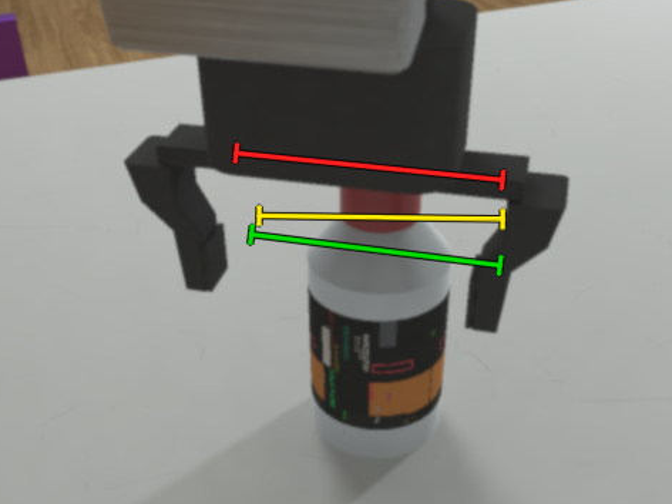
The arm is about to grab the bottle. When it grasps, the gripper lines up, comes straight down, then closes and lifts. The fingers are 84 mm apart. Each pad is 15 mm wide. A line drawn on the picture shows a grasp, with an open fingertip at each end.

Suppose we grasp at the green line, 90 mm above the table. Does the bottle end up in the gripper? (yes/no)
no
